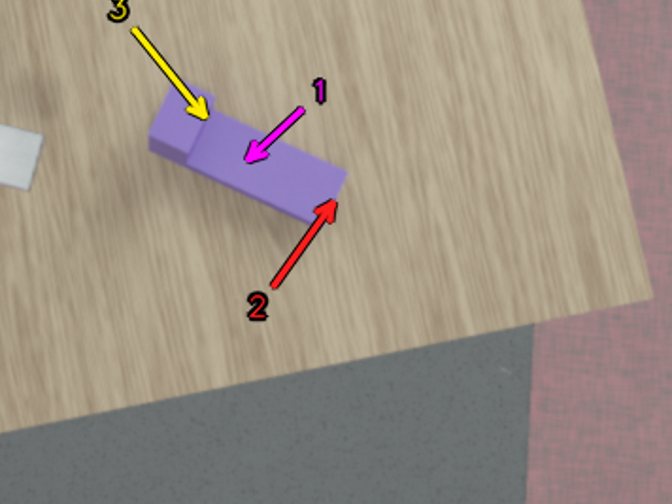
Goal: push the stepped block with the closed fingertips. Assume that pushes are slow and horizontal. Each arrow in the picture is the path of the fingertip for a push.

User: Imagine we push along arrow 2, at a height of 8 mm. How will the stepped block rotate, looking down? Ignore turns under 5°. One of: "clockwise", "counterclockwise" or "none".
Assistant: counterclockwise
